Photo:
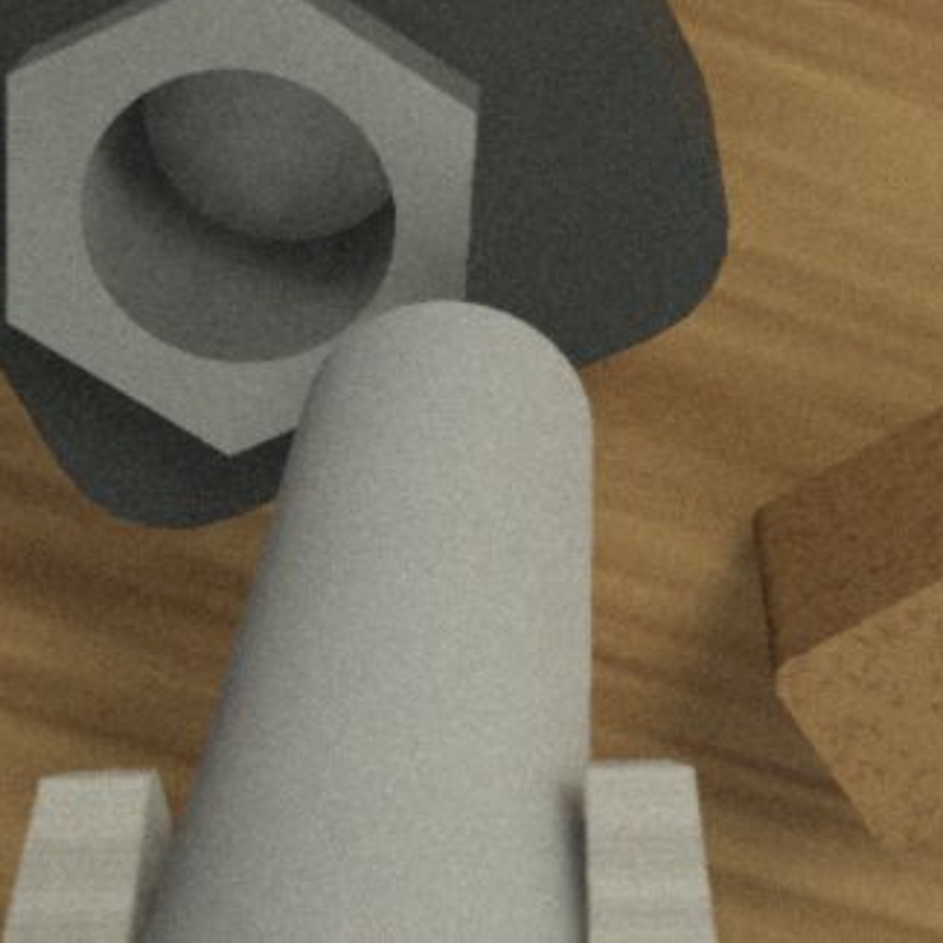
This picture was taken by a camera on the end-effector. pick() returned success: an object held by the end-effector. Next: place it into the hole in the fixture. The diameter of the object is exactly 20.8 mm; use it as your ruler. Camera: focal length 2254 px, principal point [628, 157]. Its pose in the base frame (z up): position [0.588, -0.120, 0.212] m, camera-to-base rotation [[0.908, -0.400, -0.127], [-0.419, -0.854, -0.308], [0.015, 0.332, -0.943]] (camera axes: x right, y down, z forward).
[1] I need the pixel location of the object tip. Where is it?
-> [447, 435]
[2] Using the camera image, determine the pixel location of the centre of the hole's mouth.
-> [238, 219]
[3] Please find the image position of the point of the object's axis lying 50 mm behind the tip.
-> [381, 876]
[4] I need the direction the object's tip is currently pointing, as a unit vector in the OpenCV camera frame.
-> [-0.01, -0.33, 0.95]
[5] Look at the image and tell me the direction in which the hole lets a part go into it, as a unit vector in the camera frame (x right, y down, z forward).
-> [-0.01, -0.33, 0.94]
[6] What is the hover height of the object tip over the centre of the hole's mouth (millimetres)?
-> 10.9 mm
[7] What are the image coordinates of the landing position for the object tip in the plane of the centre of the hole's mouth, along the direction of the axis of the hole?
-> [456, 371]
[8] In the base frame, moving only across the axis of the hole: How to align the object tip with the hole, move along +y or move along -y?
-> +y
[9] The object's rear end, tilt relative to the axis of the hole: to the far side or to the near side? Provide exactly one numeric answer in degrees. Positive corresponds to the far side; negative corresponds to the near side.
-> 0
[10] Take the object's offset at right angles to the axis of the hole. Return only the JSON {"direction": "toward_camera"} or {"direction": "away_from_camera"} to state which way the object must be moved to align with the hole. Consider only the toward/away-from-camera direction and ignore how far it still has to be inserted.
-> {"direction": "toward_camera"}
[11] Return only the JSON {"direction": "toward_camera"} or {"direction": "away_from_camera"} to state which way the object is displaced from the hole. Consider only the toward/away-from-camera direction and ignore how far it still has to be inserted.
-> {"direction": "away_from_camera"}
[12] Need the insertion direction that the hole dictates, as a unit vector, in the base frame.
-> [0.00, 0.00, -1.00]
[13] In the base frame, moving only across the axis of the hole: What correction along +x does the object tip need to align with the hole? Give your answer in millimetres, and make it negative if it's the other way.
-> -9.1
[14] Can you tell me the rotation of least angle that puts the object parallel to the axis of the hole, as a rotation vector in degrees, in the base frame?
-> [0, 0, 0]
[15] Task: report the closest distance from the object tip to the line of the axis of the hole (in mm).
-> 20.1 mm
